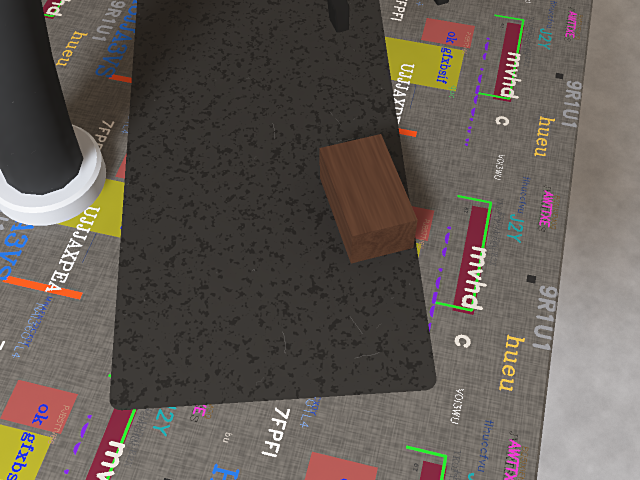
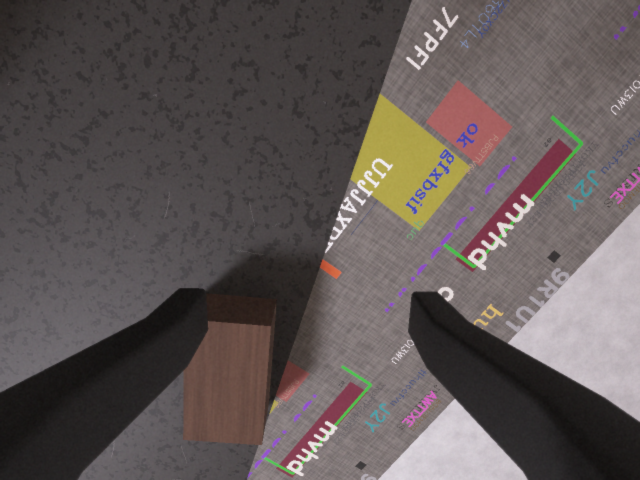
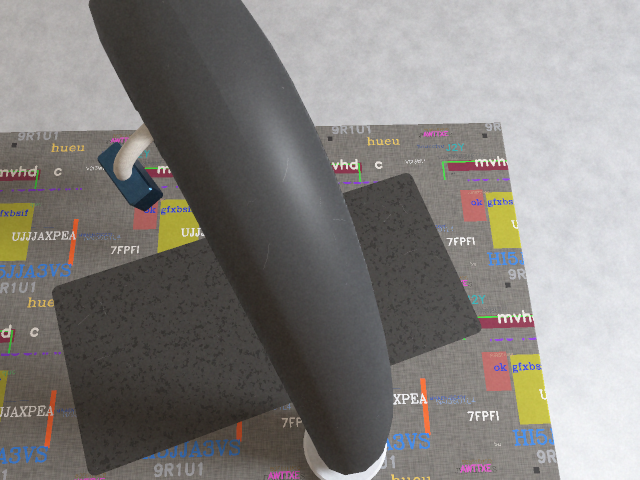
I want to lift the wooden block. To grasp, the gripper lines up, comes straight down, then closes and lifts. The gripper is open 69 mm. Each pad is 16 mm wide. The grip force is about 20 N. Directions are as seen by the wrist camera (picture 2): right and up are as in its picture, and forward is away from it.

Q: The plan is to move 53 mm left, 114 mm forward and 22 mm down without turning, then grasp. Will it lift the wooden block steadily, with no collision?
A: Yes.

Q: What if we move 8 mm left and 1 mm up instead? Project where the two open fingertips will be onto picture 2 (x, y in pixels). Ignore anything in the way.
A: [184, 307] and [387, 310]

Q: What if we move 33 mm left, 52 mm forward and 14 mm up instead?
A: [171, 260] and [314, 262]

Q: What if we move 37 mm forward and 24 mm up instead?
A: [232, 240] and [389, 243]

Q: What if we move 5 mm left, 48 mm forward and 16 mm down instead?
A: [227, 325] and [373, 327]

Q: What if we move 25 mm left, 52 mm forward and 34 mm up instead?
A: [187, 219] and [331, 222]

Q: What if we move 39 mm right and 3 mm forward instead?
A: [321, 309] and [518, 311]

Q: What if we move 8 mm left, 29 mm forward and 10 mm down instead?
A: [210, 322] and [375, 324]
